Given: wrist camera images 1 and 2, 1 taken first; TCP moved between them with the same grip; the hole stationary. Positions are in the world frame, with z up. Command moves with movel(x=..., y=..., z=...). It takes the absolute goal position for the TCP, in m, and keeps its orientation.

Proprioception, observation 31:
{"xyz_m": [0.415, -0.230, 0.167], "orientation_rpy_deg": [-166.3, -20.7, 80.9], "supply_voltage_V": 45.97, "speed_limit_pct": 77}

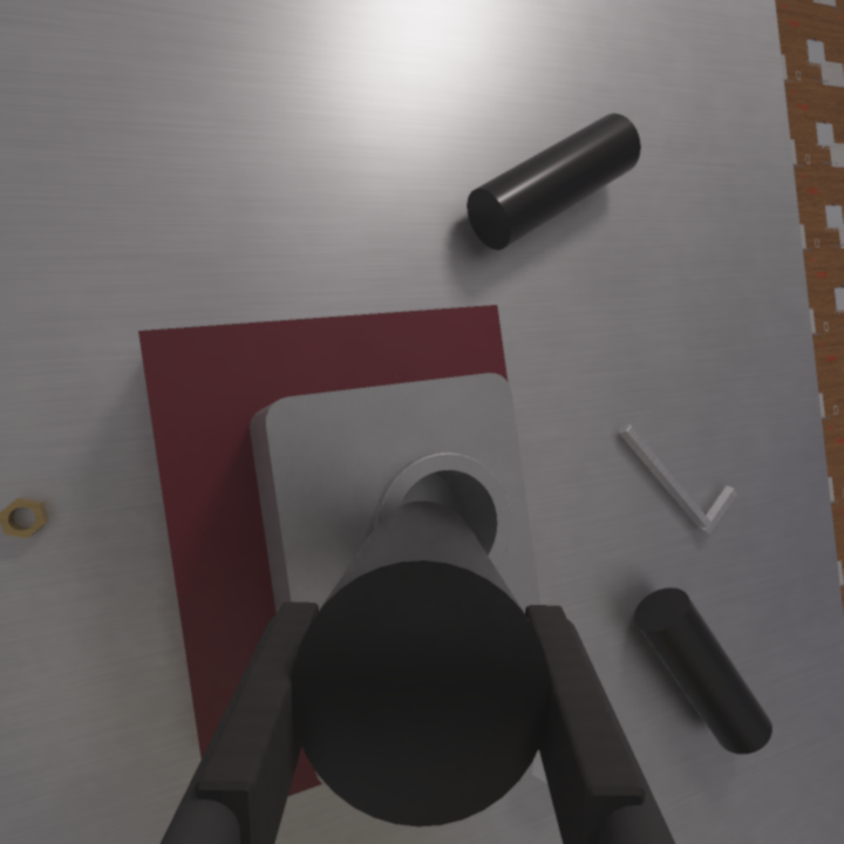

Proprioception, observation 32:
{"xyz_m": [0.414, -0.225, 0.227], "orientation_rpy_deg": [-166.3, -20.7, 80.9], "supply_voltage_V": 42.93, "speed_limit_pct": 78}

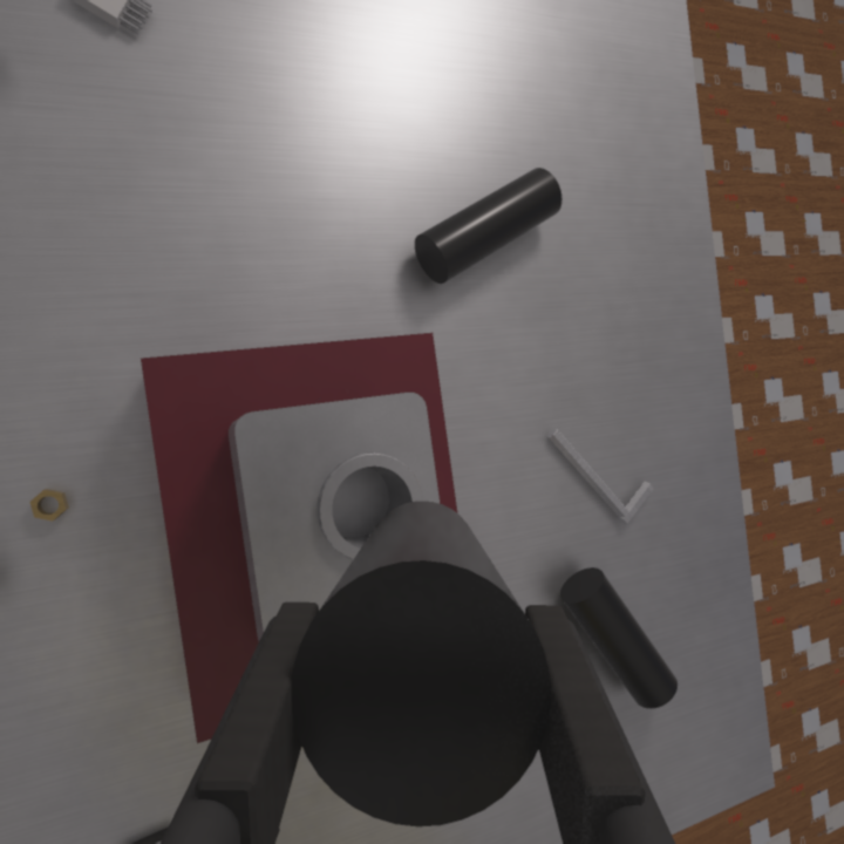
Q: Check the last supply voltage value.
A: 42.93 V
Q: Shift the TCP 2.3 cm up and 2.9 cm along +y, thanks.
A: movel(x=0.414, y=-0.196, z=0.250)
